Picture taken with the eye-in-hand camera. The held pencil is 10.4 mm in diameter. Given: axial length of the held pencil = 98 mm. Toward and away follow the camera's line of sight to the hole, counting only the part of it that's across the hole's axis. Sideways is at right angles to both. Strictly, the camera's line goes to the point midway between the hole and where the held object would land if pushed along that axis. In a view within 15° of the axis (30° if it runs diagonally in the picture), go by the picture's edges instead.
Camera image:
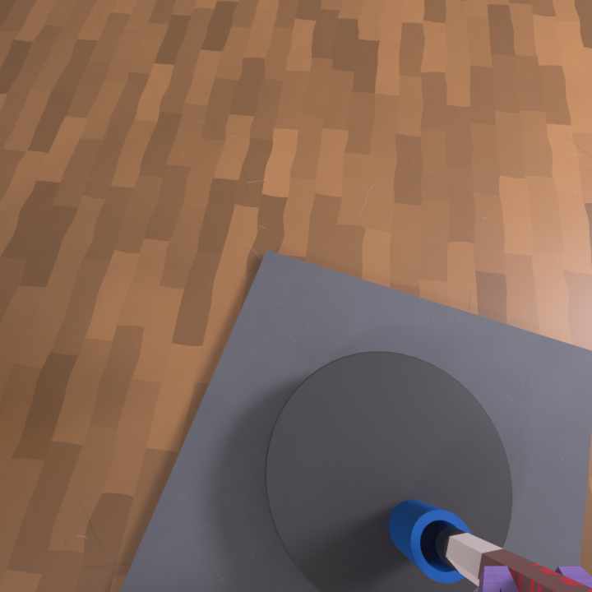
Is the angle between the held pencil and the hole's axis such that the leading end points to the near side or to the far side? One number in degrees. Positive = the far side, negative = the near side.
0
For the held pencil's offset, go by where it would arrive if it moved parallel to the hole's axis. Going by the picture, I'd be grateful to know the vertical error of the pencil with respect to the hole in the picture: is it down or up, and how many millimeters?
Up, 1.3 mm
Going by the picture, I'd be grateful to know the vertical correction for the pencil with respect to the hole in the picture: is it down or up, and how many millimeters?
Down, 1.3 mm
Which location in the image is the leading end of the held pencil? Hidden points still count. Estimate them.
[452, 545]
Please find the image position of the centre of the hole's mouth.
[442, 545]
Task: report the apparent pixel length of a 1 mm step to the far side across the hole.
3.4
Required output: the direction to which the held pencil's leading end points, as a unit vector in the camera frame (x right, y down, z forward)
[0.02, 0.38, 0.93]
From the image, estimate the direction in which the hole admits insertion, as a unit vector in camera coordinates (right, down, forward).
[0.02, 0.37, 0.93]
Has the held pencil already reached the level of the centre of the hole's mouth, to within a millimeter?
No
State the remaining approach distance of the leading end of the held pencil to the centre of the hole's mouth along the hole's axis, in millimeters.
9.5 mm
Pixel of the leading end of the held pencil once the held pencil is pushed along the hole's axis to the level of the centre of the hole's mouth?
[442, 540]
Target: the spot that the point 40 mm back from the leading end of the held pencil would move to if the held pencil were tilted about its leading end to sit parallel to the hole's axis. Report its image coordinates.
[514, 582]
